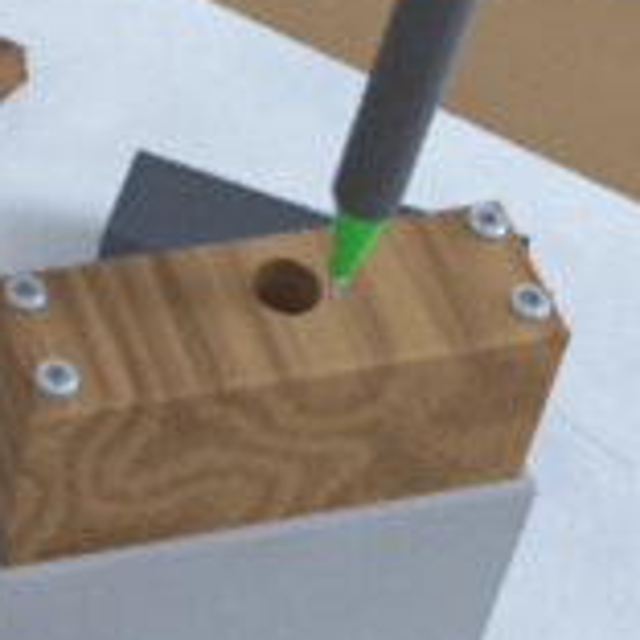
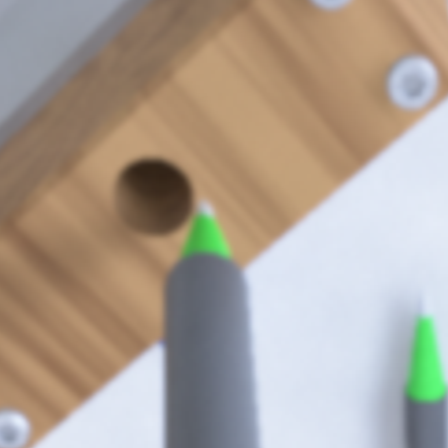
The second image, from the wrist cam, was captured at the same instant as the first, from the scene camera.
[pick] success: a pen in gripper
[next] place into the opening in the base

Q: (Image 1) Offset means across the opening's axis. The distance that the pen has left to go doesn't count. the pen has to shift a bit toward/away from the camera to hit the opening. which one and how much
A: away, 1.0 mm
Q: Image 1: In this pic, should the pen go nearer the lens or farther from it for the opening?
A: Farther
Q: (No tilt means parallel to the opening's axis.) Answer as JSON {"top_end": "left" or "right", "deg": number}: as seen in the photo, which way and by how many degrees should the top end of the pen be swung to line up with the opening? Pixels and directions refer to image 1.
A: {"top_end": "left", "deg": 2}
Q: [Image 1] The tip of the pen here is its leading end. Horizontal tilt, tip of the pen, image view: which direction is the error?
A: Left
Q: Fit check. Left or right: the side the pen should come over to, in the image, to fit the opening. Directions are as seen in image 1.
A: Left
